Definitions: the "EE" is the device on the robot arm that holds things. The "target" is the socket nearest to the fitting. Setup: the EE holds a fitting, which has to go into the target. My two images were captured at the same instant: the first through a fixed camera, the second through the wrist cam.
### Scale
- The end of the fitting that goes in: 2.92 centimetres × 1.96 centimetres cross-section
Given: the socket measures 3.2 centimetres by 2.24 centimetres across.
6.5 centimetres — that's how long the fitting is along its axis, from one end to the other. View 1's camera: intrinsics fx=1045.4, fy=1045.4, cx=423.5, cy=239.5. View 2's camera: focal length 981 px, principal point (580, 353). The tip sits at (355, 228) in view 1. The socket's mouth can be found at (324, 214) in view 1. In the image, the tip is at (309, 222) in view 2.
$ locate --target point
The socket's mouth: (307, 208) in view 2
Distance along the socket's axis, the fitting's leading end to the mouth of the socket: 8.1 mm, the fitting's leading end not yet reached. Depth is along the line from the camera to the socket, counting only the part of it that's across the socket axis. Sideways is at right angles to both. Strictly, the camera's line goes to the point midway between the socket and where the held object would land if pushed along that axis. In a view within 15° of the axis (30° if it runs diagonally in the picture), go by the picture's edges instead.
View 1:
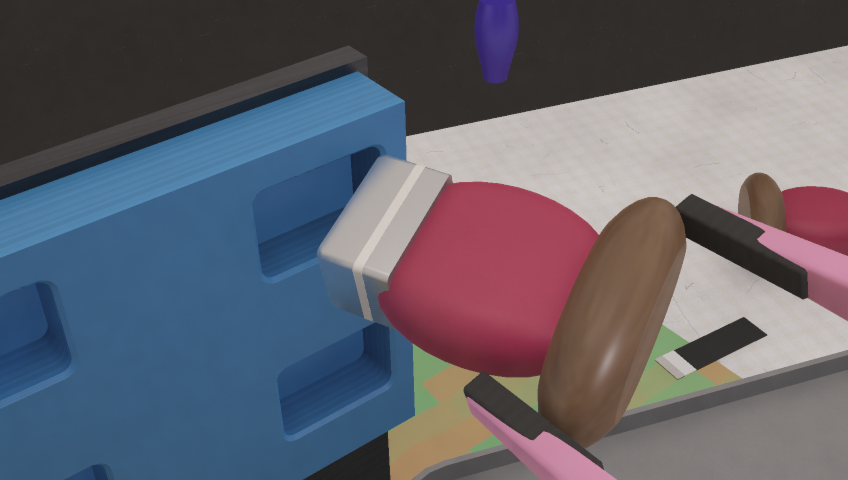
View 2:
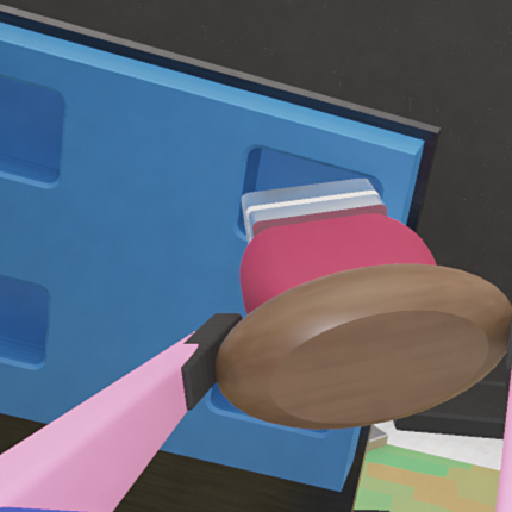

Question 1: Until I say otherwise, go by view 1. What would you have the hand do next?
Swing the fitting's tail end 18.5° toward the bottom of the picture and 19.0° nearer to the camera, pivoting on its tip. Roll it 15.6° clockwise, as seen from its tail end. Move the fitting 1.7 mm toward the bottom of the picture and 1.9 mm nearer to the camera. Then slide it straight in.
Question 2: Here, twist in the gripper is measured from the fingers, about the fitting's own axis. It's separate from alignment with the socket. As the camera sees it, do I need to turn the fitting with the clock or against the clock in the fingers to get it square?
against
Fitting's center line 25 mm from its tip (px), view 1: (462, 265)
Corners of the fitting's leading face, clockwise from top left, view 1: (380, 153), (390, 208), (330, 303), (315, 252)
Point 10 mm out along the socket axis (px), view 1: (350, 235)
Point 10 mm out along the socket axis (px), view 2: (297, 219)
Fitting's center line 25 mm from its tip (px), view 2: (334, 270)
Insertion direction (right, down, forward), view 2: [-0.02, -0.39, 0.92]
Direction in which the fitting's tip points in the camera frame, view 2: [-0.42, -0.52, 0.75]
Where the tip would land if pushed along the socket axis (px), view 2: (317, 213)
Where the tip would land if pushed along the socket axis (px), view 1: (334, 211)
